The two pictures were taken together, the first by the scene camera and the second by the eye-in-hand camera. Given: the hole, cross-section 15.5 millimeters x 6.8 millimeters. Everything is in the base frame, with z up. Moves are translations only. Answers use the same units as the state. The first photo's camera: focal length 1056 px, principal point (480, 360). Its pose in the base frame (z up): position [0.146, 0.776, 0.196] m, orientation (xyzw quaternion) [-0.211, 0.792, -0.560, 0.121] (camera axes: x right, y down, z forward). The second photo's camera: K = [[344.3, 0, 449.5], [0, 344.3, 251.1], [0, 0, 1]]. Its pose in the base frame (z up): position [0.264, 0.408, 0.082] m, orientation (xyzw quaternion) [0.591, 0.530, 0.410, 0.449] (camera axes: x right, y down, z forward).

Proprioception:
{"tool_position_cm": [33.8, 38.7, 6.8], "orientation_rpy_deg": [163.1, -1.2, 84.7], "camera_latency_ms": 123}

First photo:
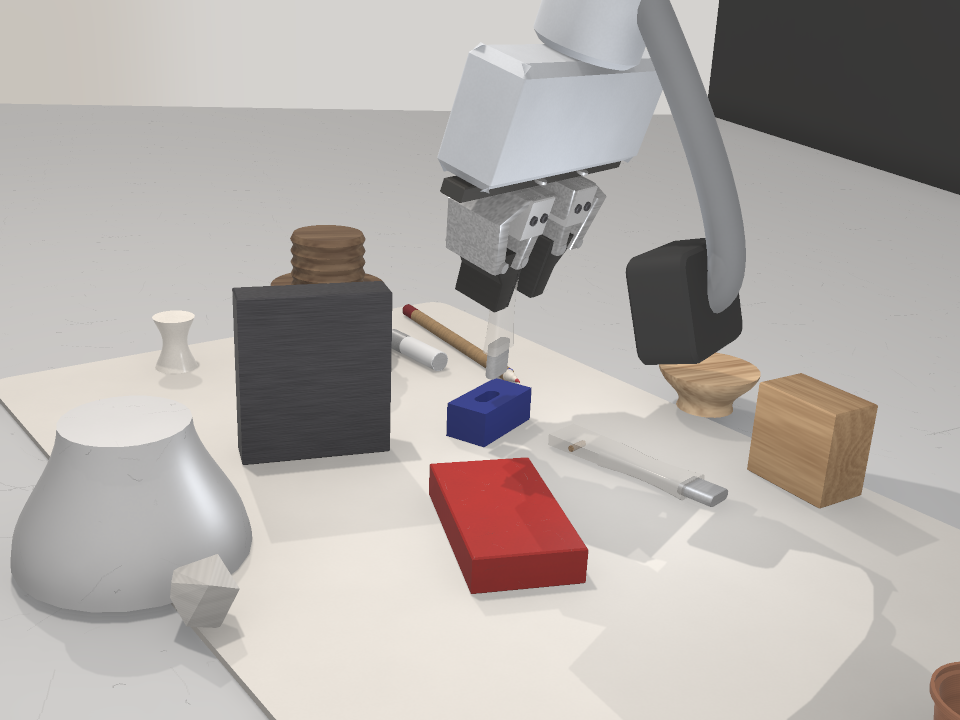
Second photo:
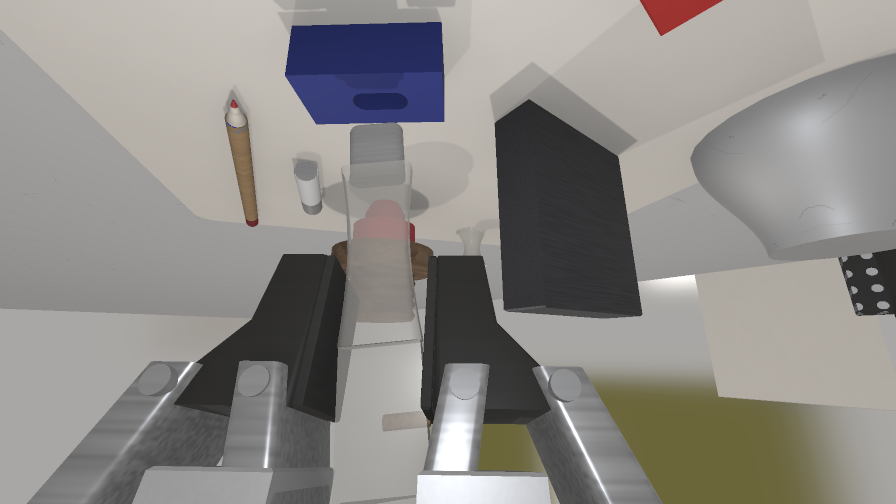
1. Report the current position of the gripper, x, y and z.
[33.8, 38.7, 6.8]
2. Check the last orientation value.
[163.1, -1.2, 84.7]
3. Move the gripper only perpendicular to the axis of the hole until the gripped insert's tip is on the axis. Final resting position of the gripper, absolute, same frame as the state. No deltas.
[34.2, 38.6, 6.8]
